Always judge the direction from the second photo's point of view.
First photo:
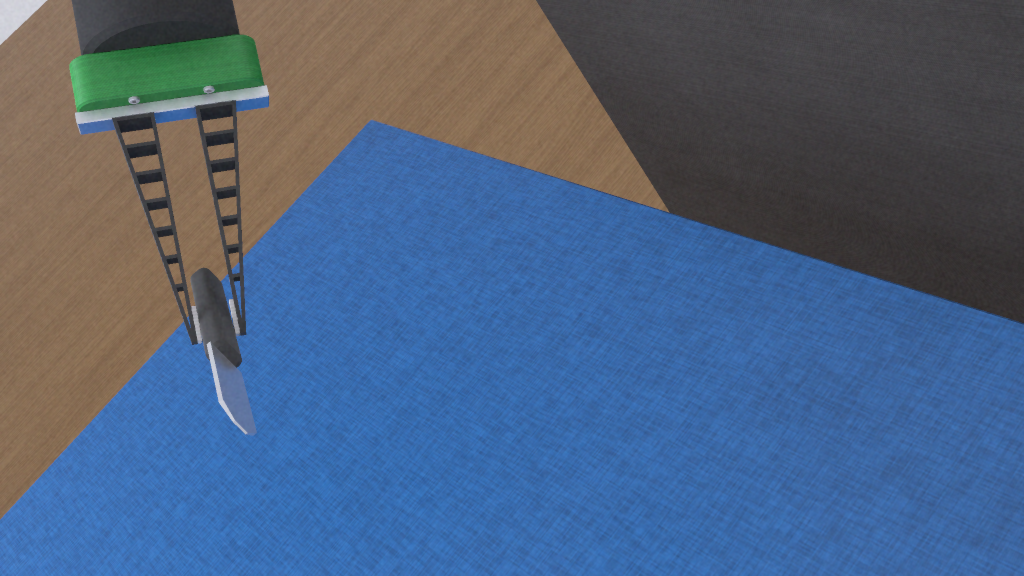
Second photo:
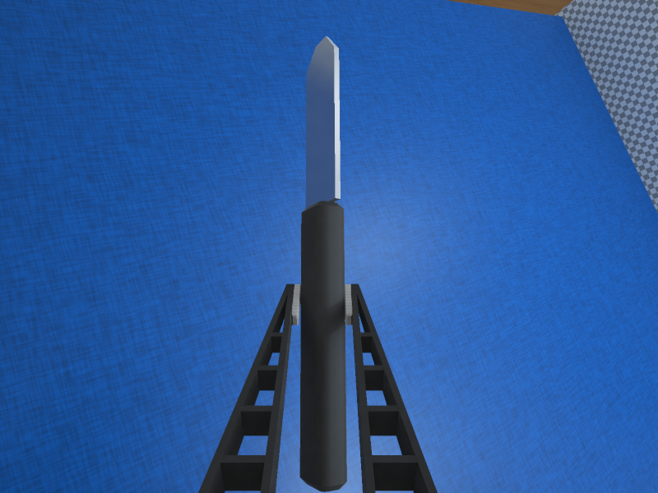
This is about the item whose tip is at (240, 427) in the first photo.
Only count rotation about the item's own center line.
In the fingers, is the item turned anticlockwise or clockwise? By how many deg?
clockwise, 31 deg

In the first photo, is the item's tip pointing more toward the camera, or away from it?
toward

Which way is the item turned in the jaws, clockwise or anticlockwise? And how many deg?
clockwise, 31 deg

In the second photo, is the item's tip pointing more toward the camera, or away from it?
away
